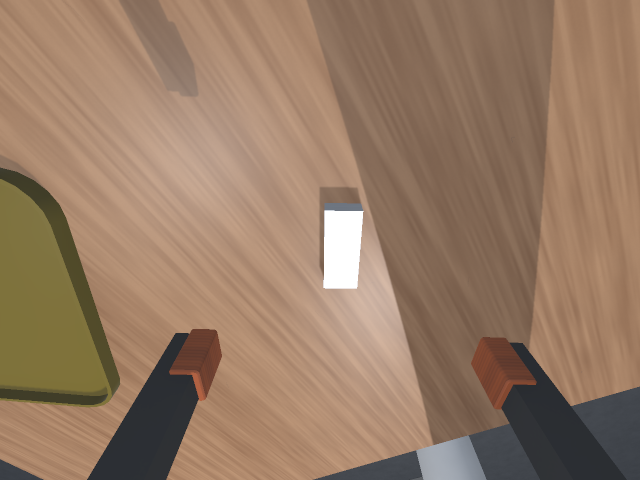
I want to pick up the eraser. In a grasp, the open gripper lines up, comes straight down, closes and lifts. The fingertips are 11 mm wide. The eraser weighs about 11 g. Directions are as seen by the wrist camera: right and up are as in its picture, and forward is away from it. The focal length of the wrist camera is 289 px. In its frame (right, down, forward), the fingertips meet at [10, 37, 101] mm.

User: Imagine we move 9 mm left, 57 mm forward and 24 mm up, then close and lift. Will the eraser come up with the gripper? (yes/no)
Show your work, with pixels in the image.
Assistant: Open fingertips: [240, 261] and [403, 265]
Their height above the table: 31 mm
Way in: clear.
Between the pads: nothing. They close 19 mm short of it.
Answer: no

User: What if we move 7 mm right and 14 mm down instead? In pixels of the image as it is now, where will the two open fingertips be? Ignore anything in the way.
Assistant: [241, 382] and [496, 389]

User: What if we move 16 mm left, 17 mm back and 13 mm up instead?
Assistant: [146, 318] and [453, 327]
